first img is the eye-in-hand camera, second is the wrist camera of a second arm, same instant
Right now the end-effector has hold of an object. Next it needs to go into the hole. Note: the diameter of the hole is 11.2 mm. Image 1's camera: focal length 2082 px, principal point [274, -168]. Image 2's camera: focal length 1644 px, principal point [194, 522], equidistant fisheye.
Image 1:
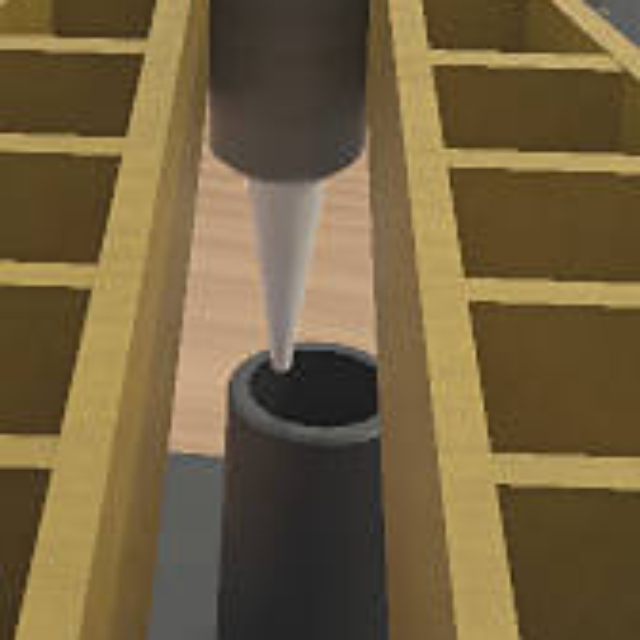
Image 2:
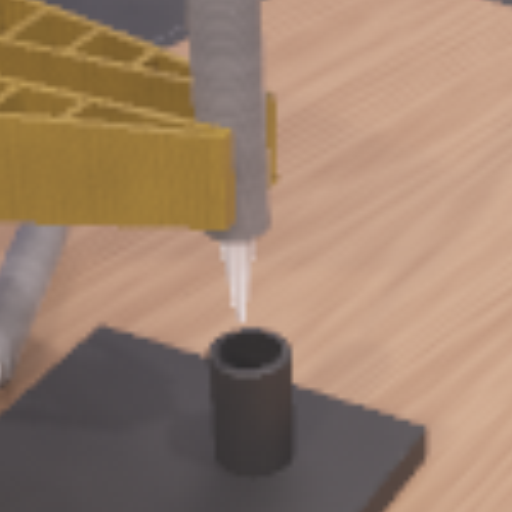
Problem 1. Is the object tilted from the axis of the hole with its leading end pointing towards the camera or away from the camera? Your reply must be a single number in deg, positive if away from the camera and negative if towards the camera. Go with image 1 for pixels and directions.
1
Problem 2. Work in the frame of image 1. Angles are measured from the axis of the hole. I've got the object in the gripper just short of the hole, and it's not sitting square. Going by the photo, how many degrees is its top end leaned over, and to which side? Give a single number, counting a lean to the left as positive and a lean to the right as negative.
2°
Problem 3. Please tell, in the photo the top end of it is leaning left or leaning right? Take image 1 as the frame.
left
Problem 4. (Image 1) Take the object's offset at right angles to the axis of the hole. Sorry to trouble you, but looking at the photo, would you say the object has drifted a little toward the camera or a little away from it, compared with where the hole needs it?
toward
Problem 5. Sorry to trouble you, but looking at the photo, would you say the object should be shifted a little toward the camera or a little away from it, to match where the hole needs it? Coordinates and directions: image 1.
away
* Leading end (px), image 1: [281, 366]
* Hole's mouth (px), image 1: [319, 387]
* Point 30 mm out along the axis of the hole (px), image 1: [341, 31]
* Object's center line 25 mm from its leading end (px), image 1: [288, 65]
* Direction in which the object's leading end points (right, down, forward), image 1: [-0.02, 0.95, 0.30]
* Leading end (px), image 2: [241, 319]
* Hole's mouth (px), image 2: [249, 350]
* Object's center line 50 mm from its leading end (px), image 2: [226, 53]
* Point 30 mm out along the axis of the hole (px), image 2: [241, 199]
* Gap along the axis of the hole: 3.5 mm
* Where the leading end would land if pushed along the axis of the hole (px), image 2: [242, 336]
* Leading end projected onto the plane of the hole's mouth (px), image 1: [279, 407]
